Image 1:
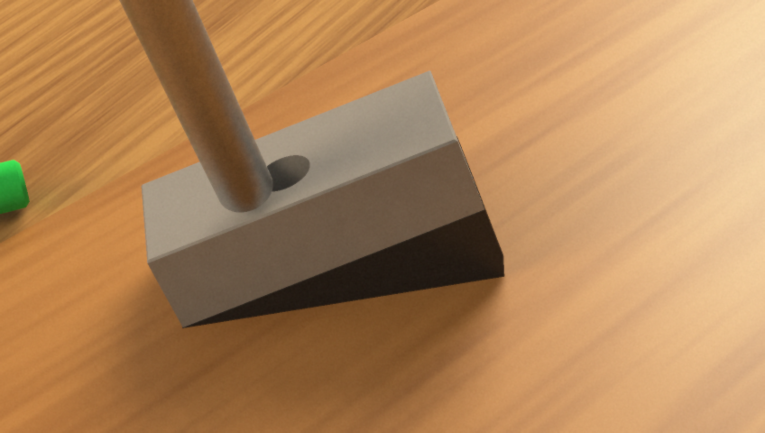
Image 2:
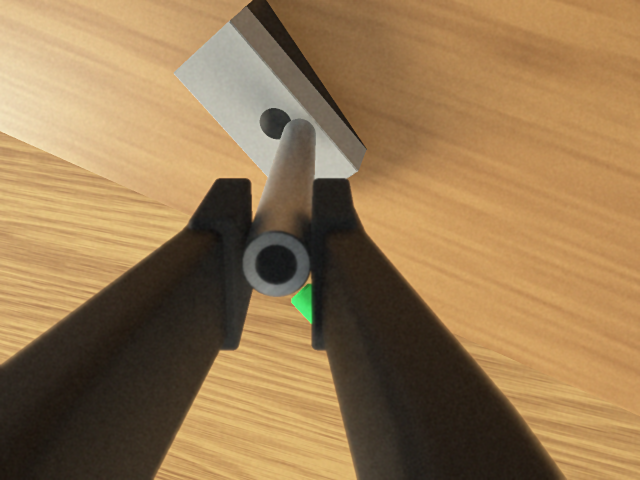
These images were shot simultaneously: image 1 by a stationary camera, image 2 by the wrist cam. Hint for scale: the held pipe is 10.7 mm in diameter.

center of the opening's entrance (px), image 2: (275, 123)
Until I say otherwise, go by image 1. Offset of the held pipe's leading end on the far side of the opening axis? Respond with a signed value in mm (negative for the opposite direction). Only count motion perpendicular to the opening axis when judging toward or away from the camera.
-4
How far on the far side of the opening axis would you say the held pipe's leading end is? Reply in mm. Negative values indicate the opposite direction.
-4
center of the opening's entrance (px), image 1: (283, 173)
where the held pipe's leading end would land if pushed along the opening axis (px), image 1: (251, 201)
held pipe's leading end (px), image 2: (299, 135)
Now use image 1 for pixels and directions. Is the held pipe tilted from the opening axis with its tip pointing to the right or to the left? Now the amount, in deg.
left, 1 degree
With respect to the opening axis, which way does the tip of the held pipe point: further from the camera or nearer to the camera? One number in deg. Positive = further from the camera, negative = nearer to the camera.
20
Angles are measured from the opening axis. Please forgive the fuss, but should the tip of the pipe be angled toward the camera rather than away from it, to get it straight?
Yes
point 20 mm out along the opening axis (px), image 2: (258, 150)
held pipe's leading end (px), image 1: (245, 188)
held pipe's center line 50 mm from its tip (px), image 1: (163, 15)
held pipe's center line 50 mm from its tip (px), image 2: (293, 166)
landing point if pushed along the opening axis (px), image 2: (301, 131)
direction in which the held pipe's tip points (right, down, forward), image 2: [0.00, -0.30, 0.95]
